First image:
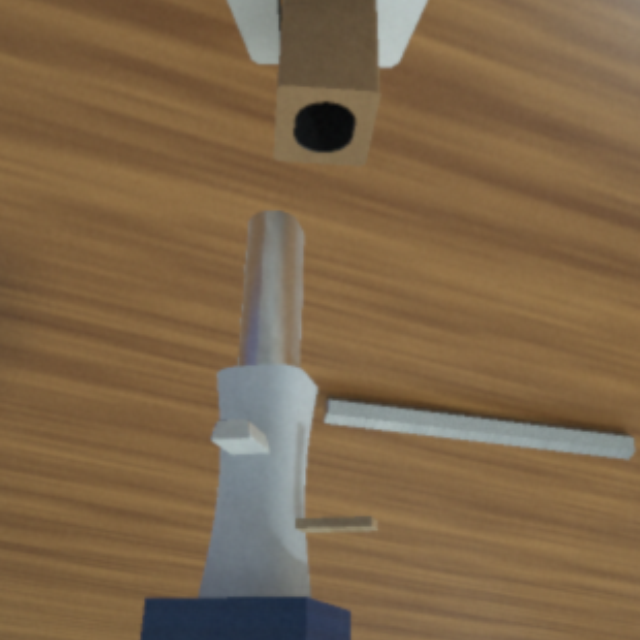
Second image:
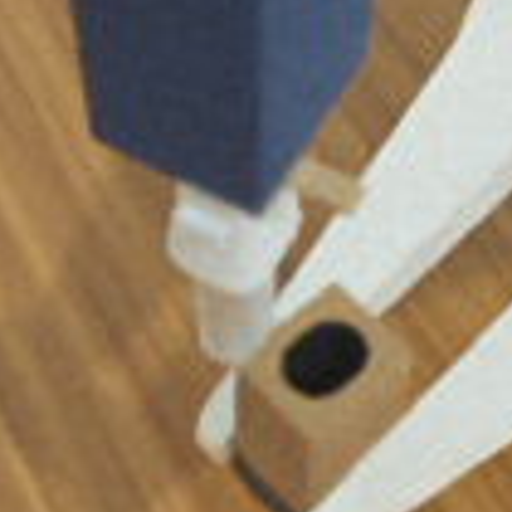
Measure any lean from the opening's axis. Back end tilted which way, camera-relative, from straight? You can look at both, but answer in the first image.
Away from the camera.

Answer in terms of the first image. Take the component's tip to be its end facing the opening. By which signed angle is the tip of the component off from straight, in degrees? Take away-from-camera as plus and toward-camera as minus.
-2°

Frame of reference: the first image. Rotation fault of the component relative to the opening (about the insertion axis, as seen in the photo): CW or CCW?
CCW

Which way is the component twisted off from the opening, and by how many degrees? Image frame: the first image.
Counterclockwise, 19°

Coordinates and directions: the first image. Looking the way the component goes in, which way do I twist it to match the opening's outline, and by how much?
Clockwise, 19°

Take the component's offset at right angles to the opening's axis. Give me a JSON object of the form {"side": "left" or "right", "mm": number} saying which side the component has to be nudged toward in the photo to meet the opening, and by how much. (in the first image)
{"side": "right", "mm": 4.4}

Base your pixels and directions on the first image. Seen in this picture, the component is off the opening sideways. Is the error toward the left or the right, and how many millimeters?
Toward the left, 4.4 mm

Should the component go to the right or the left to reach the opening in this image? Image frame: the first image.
The right

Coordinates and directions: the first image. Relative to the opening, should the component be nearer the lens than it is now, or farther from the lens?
Nearer
